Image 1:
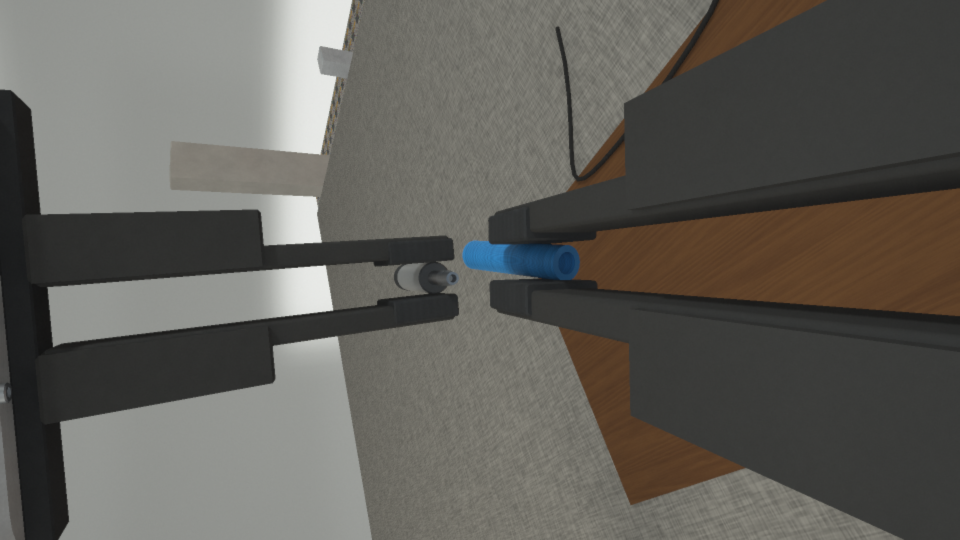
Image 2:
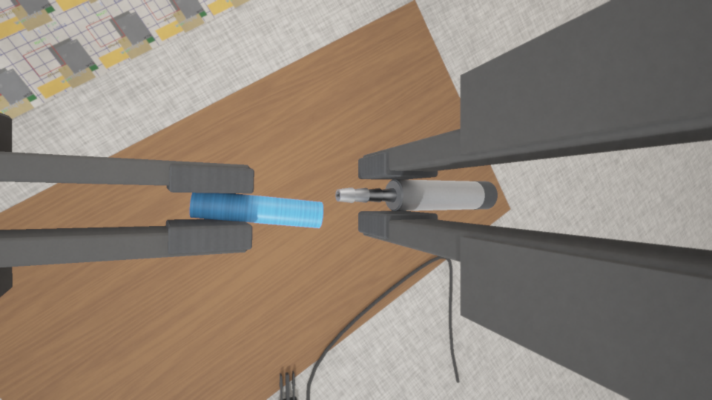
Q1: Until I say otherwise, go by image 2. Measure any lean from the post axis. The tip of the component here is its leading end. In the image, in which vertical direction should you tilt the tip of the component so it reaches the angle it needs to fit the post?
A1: Up
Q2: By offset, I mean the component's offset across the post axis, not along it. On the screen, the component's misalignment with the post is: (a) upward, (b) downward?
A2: (b) downward
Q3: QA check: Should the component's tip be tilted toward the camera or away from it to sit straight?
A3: The tip should be tilted 14° away from the camera.
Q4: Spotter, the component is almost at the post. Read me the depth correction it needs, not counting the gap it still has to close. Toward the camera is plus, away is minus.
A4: +7.6 mm
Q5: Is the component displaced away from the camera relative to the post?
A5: Yes
